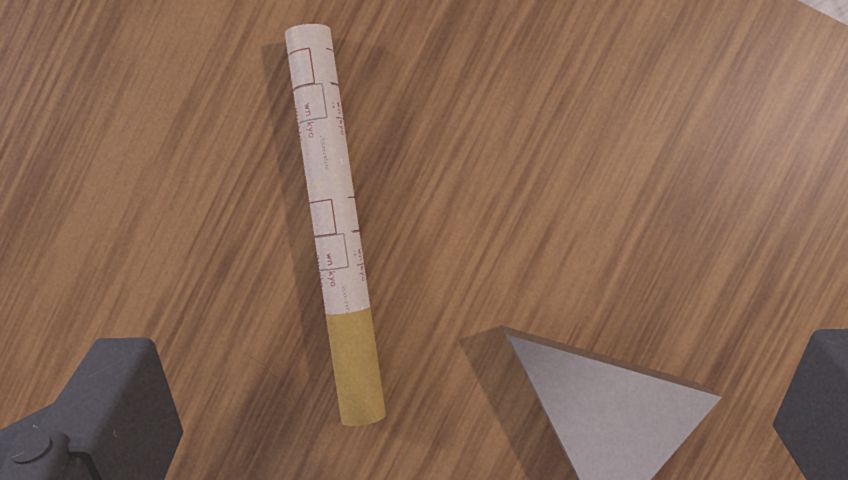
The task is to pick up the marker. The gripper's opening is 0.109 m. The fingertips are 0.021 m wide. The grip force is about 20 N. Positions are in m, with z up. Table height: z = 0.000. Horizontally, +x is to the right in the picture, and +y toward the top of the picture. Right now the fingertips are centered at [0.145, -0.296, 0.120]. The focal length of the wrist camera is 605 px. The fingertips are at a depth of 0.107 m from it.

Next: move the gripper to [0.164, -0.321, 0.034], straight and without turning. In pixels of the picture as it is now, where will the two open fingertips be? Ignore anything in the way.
[341, 389] and [681, 384]

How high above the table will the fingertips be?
0.034 m

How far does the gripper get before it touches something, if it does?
All the way
